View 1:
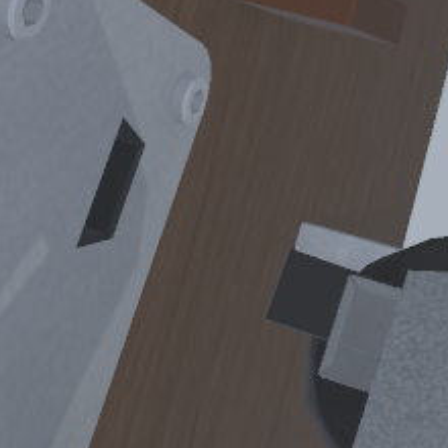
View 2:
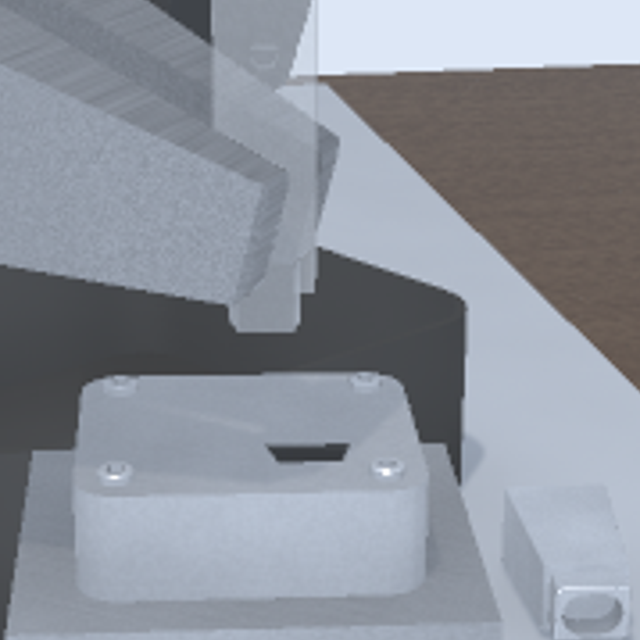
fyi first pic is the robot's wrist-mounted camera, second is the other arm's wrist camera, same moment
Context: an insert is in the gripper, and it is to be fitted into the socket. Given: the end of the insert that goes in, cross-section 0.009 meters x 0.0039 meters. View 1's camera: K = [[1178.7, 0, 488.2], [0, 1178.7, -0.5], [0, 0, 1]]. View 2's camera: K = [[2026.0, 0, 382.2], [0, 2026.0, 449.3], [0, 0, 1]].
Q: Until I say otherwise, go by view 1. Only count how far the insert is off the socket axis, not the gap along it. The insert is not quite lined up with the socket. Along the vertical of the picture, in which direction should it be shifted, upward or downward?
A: Upward

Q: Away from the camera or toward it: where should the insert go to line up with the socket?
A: Toward it

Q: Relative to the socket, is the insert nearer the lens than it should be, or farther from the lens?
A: Farther
